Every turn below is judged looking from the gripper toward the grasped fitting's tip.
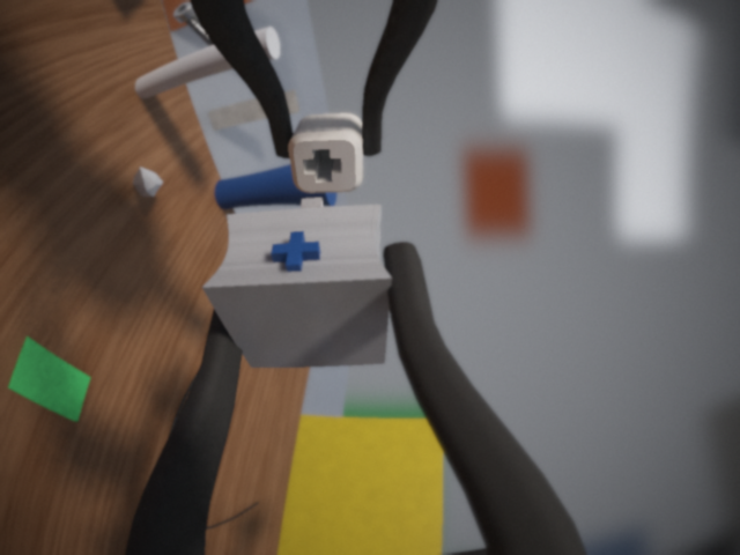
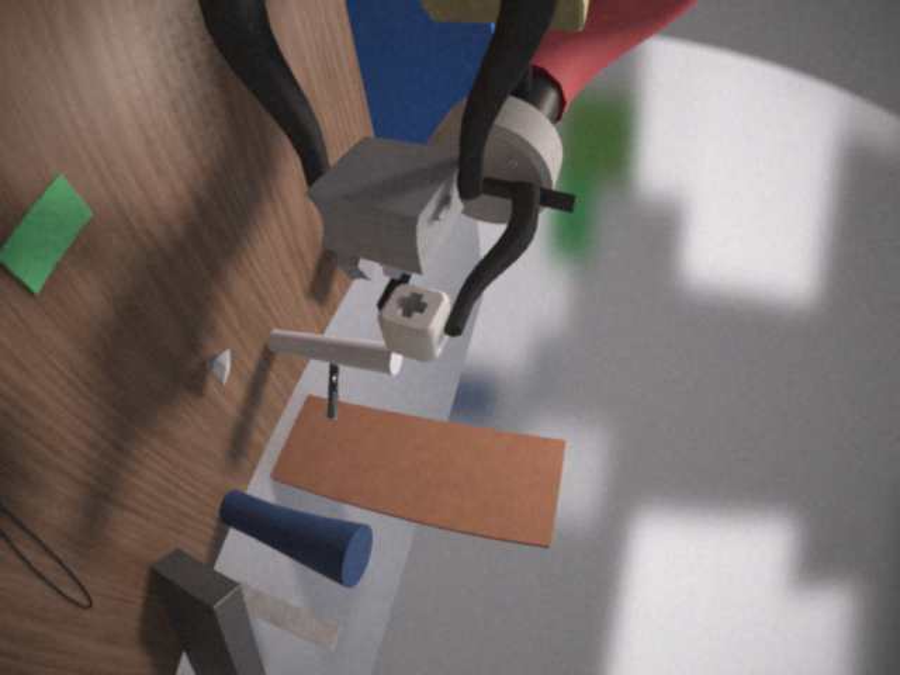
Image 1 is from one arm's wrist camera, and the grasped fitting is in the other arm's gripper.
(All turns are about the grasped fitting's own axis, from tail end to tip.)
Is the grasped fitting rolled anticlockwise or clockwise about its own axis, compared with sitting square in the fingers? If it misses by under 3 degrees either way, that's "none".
Clockwise
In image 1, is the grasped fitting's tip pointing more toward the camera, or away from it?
Away
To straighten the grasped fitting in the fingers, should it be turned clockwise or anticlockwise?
Anticlockwise
